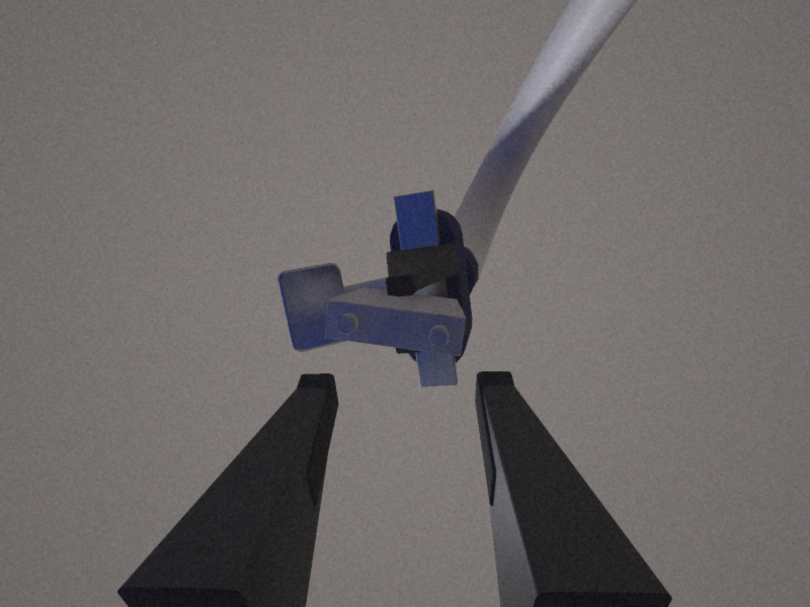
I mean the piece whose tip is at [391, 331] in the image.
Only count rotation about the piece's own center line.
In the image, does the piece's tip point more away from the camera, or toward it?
toward
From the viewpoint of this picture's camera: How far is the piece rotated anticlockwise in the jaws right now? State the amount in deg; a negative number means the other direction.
-14.7
